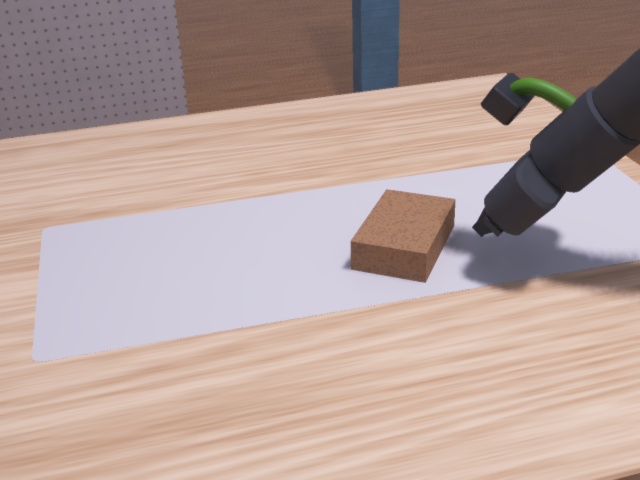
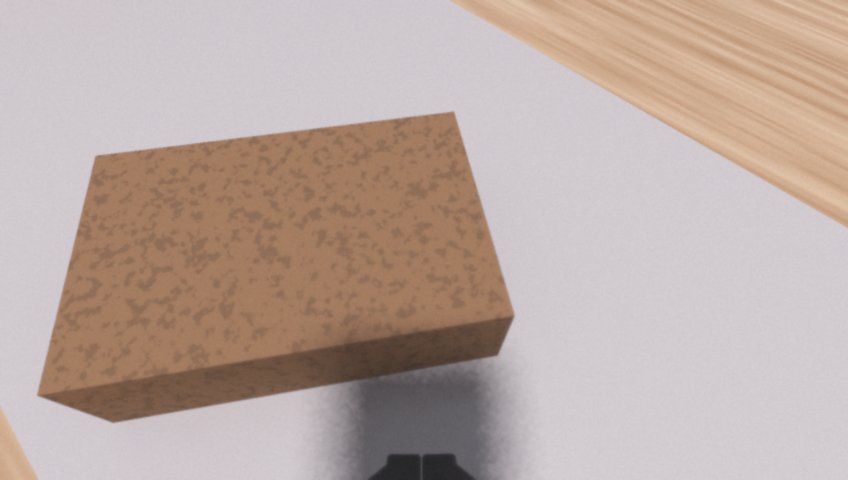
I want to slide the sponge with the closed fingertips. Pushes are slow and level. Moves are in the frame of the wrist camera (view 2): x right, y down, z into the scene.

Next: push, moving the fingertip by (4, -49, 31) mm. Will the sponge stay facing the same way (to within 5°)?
No

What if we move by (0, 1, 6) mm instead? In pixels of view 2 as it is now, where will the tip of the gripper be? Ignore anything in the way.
(421, 473)
